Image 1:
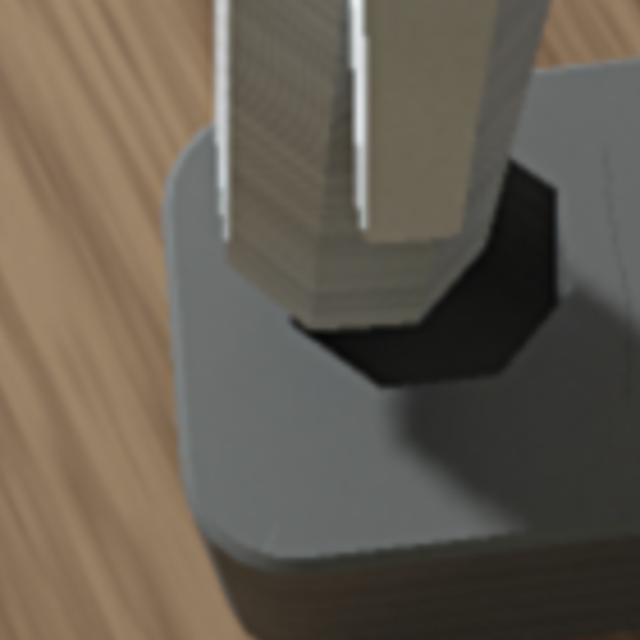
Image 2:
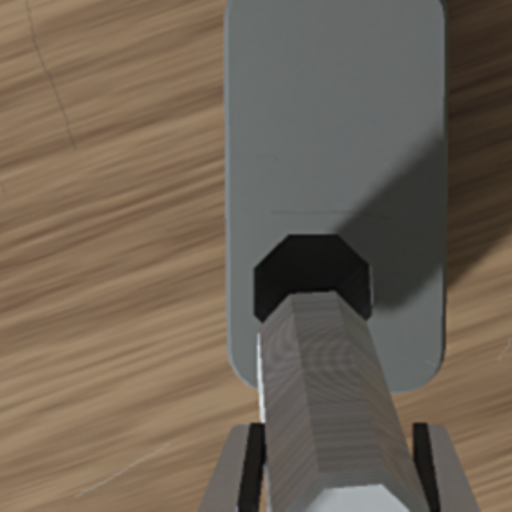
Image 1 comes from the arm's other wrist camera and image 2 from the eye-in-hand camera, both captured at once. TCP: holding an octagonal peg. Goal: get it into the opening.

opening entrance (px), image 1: (424, 255)
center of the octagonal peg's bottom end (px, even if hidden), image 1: (350, 211)
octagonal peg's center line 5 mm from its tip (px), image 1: (353, 185)
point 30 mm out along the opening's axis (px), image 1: (399, 44)
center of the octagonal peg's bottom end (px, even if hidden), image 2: (312, 345)
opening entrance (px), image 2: (312, 291)
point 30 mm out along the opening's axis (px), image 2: (307, 396)
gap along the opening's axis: 8.5 mm
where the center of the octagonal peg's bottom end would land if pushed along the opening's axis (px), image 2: (313, 318)
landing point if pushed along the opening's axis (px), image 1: (359, 264)

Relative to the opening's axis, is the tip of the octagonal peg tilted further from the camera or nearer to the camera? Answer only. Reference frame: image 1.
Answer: further

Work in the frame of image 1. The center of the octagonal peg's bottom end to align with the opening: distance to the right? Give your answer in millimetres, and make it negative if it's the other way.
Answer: 5.1

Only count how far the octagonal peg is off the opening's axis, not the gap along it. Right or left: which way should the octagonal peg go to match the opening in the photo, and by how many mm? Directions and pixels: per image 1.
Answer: Right, 5.1 mm
